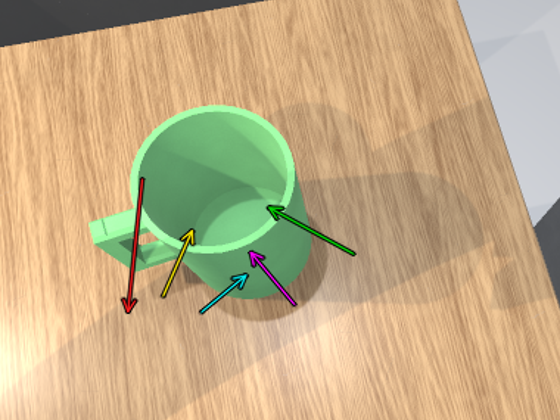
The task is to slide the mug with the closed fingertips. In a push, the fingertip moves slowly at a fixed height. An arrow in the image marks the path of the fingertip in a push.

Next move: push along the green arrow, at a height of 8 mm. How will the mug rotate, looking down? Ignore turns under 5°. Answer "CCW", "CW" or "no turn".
CCW
